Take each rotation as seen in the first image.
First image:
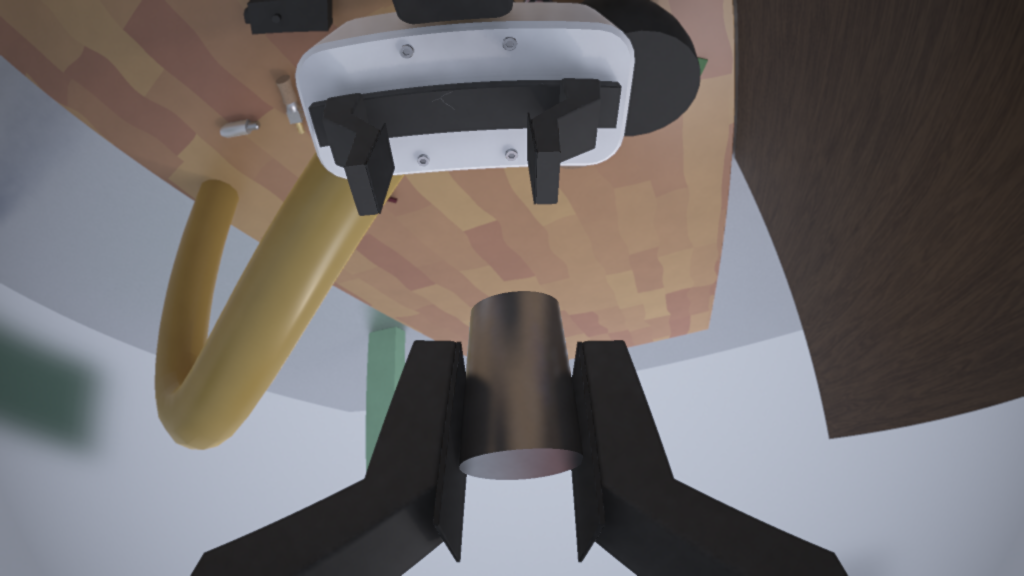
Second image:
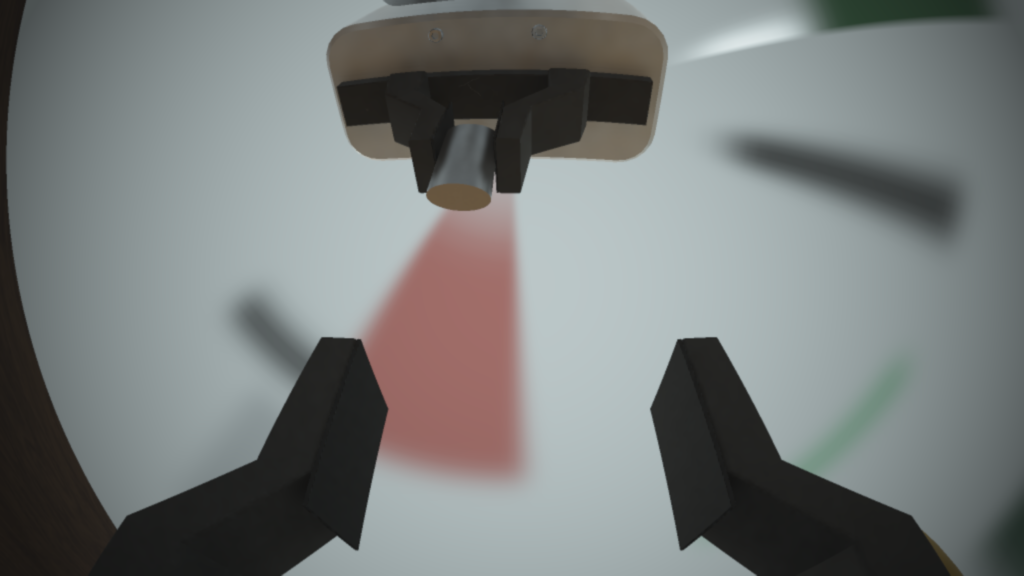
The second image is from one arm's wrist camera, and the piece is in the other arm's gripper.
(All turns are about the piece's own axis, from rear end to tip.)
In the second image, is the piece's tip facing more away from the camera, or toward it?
toward
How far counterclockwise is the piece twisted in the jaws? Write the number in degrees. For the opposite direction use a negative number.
7
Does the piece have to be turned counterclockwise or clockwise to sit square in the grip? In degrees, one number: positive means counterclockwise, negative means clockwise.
-7
